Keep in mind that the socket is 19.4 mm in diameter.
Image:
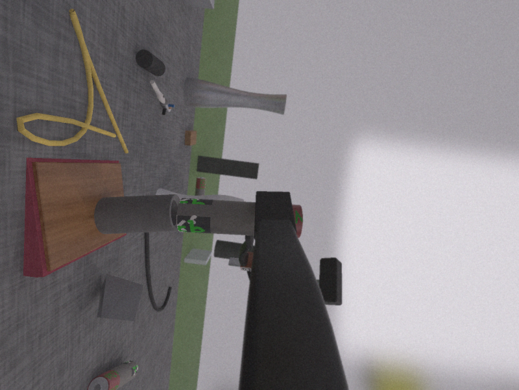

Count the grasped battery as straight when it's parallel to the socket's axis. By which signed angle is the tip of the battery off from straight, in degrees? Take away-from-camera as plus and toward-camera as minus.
-4°
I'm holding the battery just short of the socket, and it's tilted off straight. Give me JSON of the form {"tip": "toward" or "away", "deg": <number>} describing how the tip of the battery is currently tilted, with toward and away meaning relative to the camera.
{"tip": "toward", "deg": 4}
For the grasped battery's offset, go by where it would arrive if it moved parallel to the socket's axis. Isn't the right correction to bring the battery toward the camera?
No
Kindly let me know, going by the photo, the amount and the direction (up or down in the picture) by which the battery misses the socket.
Down, 1.5 mm
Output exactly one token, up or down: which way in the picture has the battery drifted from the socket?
down
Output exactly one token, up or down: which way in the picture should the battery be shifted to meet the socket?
up
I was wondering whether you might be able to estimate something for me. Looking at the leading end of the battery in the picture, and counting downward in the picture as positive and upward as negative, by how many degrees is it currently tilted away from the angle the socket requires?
-6°
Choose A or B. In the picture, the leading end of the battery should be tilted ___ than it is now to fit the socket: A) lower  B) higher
A
